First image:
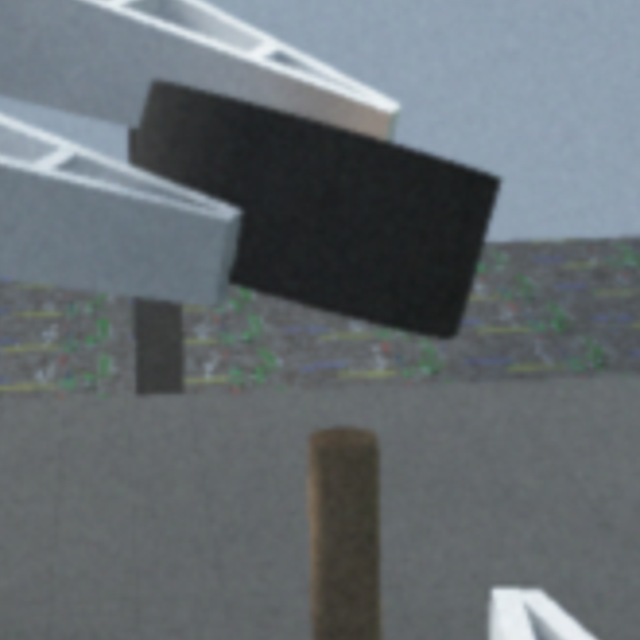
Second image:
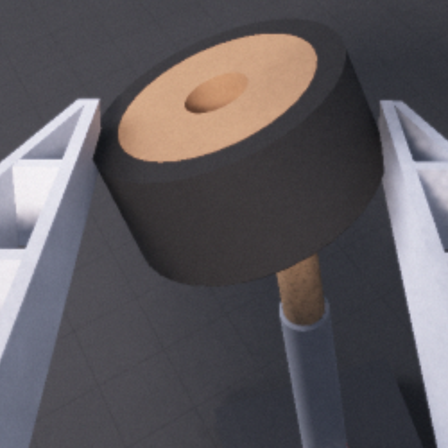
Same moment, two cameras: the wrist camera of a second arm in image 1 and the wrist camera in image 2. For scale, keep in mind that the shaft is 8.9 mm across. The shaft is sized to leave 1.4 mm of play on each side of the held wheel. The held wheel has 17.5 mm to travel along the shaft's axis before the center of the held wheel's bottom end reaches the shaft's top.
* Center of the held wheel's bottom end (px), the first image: (281, 289)
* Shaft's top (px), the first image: (343, 437)
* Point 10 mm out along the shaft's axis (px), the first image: (342, 359)
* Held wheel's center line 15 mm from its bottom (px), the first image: (313, 175)
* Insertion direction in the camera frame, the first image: [0.03, 0.99, 0.16]
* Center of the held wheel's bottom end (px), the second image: (261, 190)
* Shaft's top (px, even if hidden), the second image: (289, 212)
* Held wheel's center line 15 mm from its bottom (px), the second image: (229, 121)
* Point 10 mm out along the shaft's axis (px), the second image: (284, 176)
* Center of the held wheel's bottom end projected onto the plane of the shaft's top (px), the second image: (272, 255)
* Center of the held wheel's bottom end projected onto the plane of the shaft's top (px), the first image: (283, 423)
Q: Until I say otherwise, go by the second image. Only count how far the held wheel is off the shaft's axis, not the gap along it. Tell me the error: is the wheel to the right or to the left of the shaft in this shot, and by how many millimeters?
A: To the left, 4.4 millimeters
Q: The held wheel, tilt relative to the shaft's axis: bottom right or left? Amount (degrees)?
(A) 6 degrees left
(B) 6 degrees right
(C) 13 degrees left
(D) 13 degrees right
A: D
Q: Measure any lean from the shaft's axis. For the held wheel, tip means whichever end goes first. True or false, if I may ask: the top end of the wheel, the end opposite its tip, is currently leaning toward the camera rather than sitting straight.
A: False
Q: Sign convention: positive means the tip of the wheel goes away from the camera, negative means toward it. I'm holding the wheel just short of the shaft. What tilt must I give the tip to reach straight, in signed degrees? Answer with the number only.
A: 14
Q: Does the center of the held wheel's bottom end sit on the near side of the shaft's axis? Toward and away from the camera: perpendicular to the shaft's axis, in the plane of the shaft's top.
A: Yes
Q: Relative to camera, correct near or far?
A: Far
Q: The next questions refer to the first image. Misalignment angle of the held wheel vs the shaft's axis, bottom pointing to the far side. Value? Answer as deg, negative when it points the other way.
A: -9
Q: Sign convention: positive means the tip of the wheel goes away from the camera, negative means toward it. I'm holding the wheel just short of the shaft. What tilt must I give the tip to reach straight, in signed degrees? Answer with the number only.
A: 9
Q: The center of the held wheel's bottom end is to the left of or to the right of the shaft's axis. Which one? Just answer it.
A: Left
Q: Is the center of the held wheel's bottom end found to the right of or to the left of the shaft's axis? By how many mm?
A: 7.5 mm left
